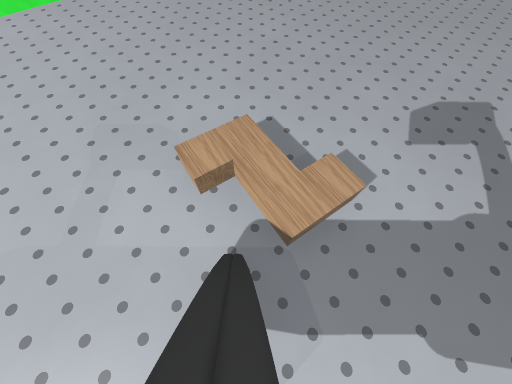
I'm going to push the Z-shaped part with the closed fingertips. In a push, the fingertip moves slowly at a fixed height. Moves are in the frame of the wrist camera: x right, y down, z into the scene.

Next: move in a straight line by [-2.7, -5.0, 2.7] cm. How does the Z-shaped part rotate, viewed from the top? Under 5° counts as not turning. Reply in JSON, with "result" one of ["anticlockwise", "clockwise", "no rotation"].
{"result": "clockwise"}

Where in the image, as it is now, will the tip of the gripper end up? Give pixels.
[198, 169]

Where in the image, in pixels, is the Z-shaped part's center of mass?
[265, 173]

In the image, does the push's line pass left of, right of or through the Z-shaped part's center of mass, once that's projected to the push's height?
Left of it
